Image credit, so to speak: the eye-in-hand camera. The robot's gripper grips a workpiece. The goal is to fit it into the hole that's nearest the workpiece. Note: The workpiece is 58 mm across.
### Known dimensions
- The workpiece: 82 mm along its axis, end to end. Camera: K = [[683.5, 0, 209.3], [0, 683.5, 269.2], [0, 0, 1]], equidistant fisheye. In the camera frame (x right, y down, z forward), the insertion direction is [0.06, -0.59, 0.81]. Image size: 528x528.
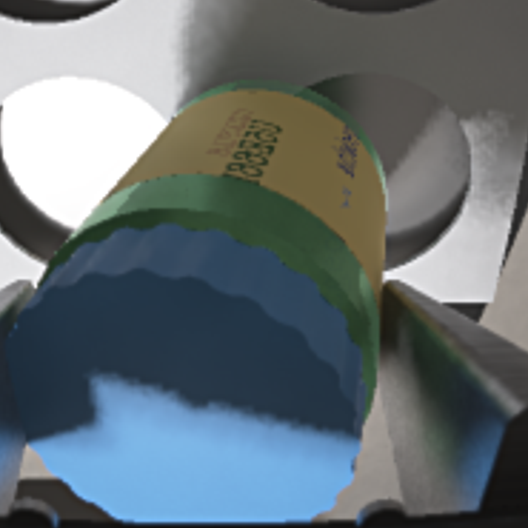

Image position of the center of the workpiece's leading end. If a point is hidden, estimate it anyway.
(267, 191)
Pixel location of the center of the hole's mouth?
(361, 182)
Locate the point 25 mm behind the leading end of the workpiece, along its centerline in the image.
(247, 241)
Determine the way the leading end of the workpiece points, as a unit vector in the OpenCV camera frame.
[0.24, -0.52, 0.82]
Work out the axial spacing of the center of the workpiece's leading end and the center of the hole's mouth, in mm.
8.5
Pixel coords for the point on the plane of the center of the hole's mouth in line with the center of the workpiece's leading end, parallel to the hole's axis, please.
(266, 175)
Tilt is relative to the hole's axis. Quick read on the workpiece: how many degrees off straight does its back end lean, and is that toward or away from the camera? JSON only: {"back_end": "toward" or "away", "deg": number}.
{"back_end": "toward", "deg": 6}
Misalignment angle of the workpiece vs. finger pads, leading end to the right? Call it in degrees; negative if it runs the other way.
14
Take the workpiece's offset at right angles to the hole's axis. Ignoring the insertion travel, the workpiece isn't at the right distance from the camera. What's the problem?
It's too close to the camera.
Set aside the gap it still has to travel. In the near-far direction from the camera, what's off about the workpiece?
It's too near the camera.
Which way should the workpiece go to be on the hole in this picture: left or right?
right
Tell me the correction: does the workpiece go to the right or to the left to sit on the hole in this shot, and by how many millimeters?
To the right, 23.8 millimeters
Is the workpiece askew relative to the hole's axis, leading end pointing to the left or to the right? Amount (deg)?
9° right
